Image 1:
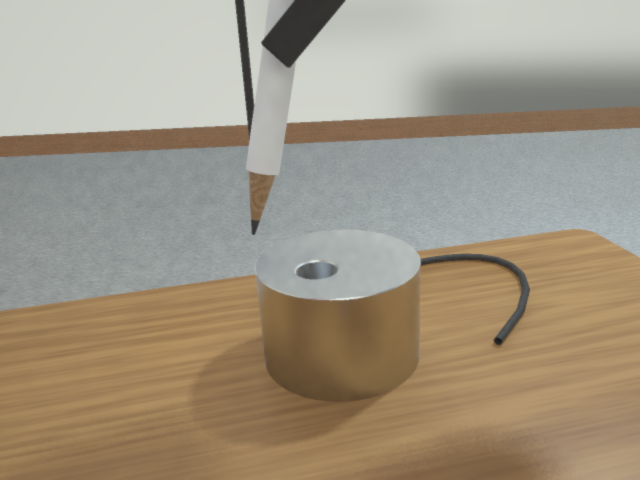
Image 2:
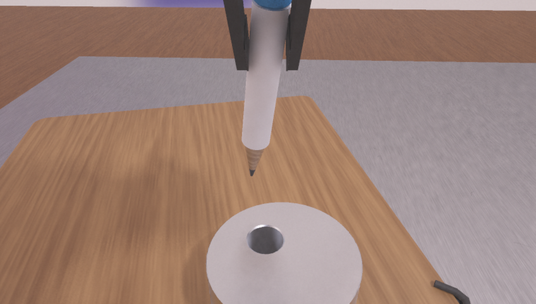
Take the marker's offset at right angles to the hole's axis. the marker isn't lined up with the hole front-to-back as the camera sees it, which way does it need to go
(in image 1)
back, away from the camera
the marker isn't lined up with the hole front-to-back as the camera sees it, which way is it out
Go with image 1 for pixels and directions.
forward, toward the camera
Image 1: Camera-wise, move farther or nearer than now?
Farther
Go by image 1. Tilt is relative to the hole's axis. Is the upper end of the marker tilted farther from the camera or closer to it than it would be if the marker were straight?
farther
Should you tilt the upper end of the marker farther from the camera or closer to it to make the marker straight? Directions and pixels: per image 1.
closer
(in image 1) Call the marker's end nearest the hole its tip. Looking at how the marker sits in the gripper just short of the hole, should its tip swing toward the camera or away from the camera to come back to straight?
Its tip should swing 5° away from the camera.
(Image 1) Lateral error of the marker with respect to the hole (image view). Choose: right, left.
Left
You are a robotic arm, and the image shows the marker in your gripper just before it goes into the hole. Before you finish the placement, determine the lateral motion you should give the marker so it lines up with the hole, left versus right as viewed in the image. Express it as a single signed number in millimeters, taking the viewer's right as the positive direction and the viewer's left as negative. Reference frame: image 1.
+23.8 mm
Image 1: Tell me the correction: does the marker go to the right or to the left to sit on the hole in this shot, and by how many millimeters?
To the right, 23.8 millimeters
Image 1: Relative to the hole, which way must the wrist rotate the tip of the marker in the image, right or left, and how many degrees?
Right, 13 degrees
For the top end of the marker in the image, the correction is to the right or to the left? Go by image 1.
left
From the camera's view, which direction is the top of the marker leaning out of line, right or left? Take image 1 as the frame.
Right
